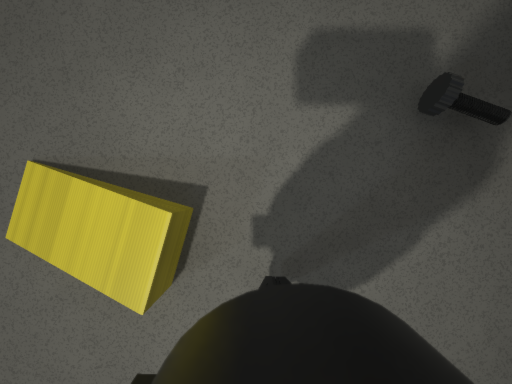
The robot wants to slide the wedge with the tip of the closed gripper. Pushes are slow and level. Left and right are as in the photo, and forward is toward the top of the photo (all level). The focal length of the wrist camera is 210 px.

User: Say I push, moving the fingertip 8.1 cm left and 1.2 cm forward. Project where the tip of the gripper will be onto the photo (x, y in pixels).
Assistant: [152, 264]

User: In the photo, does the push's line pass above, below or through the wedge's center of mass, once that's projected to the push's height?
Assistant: Below it

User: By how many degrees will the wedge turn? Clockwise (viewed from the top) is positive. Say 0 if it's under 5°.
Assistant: 9

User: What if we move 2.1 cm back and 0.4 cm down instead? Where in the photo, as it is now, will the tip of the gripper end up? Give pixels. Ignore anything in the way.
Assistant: [274, 312]
